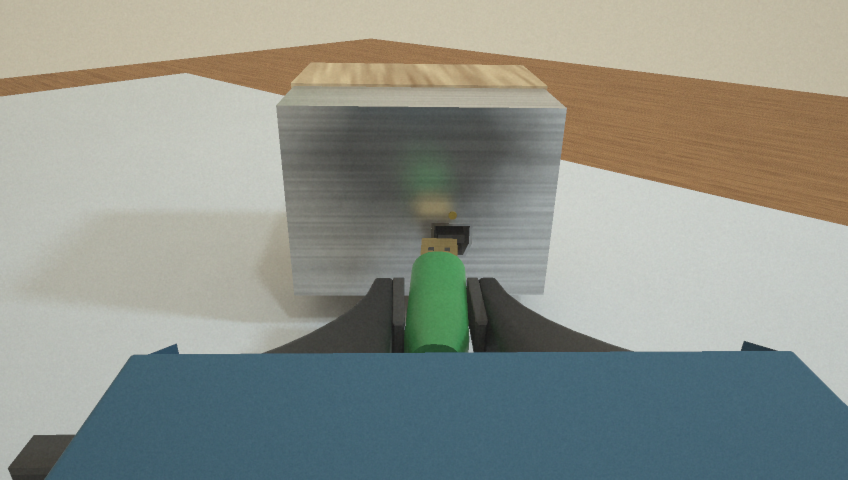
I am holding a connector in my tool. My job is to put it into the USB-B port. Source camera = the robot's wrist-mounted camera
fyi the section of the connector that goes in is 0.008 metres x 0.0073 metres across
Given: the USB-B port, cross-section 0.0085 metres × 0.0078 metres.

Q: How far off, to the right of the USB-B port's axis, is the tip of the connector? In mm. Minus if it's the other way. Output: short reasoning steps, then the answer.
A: Leading end at (439, 252), USB-B port at (451, 240)
Gap along the axis ≈ 6.6 mm
Pushed straight in, it lands at (437, 239)
Its miss has a component of 13.7 px to the left
Scale that way ≈ 4.14 px/mm
Offset = 13.7 / 4.14 = 3.3 mm
=> -3.3
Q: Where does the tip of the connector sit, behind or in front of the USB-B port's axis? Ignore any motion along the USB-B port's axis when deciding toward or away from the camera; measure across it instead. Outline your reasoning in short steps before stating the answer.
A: Leading end at (439, 252), USB-B port at (451, 240)
Gap along the axis ≈ 6.6 mm
Pushed straight in, it lands at (437, 239)
Its miss has a component of 2.9 px toward the viewer
Scale that way ≈ 3.72 px/mm
Offset = 2.9 / 3.72 = 0.8 mm
=> in front
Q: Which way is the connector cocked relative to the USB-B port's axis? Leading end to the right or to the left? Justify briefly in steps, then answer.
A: Leading end at (439, 252)
30 mm back along its center line: (436, 326)
If it were straight, that would be at (448, 326)
The difference has a component of 11.0 px to the left
At about 5.45 px/mm, that's 11.0 / 5.45 = 2.0 mm
Its tail end leans asin(2.0 / 30) = 4° that way, so its leading end points to the right
=> right
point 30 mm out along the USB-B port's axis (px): (463, 307)
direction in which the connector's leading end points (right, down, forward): [0.03, -0.44, 0.90]
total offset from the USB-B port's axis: 3.4 mm
